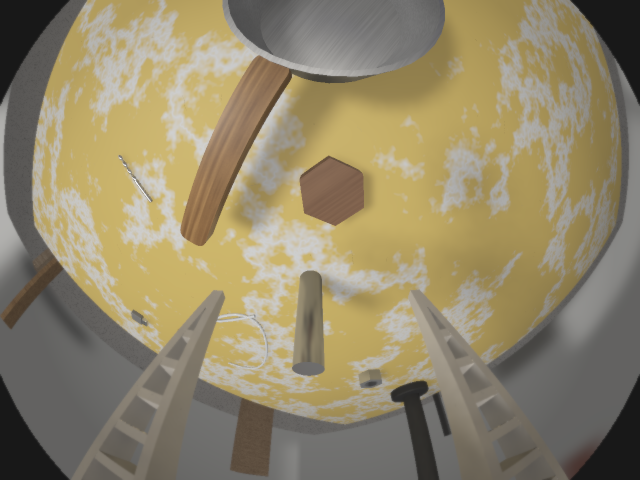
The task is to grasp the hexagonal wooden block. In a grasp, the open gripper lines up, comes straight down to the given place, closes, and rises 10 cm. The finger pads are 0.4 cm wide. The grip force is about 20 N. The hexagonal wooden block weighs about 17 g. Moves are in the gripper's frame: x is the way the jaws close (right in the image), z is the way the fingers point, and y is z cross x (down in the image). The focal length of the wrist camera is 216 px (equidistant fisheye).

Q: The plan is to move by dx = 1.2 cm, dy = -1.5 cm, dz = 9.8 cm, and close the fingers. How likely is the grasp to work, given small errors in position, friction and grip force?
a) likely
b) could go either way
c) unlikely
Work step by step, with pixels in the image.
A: Open fingertips: [279, 192] and [382, 193]
Their height above the table: 0.5 cm
Way in: clear.
The fingers overlap it by 1.1 cm from their tips.
Width at the pads: 4.6 cm
Once gripped, the pads press on it about 5° from head-on.
Weight: about 17 g
Center of mass: [332, 190], 0.2 cm horizontally from the middle of where it's gripped
The pads can hold that.
Answer: a

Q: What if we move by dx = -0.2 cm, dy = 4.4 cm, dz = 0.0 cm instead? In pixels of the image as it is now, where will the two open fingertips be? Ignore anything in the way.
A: [243, 348] and [385, 348]

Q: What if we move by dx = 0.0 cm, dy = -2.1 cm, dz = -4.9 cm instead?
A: [146, 362] and [488, 361]

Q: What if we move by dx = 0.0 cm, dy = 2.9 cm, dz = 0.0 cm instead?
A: [239, 333] and [394, 333]

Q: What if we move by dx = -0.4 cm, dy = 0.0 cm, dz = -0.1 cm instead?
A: [216, 294] and [402, 295]

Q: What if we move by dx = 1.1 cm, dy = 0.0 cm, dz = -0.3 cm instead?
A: [244, 300] and [431, 296]

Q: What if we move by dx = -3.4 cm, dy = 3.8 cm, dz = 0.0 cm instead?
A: [192, 335] and [329, 346]

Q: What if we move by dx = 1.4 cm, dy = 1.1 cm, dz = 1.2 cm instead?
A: [262, 295] and [420, 291]
